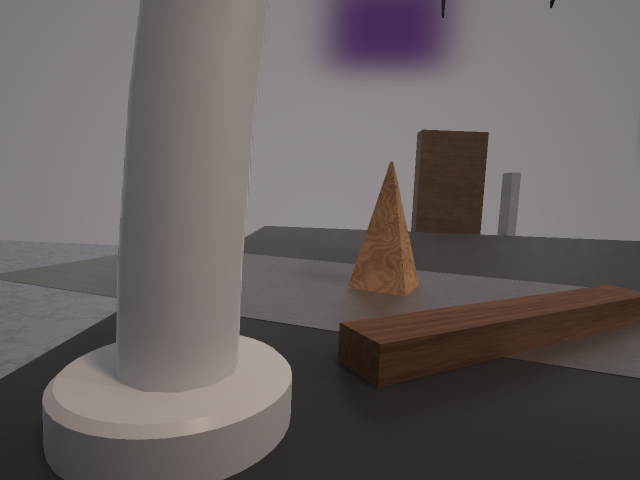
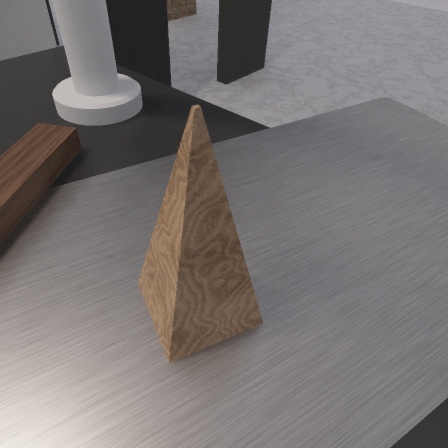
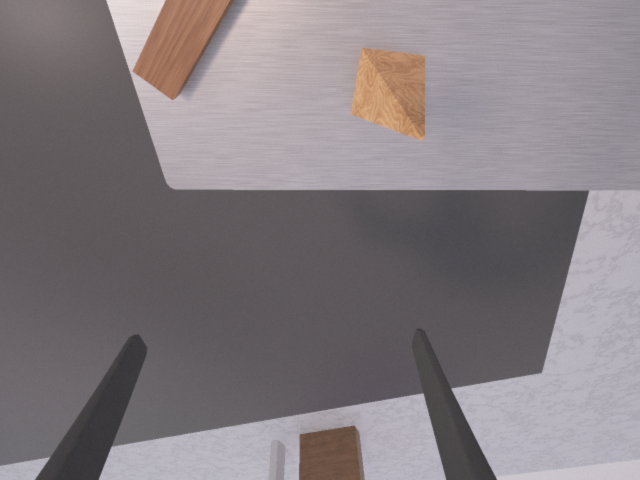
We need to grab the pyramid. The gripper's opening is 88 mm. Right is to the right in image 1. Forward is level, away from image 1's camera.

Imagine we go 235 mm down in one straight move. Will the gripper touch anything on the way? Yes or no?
No
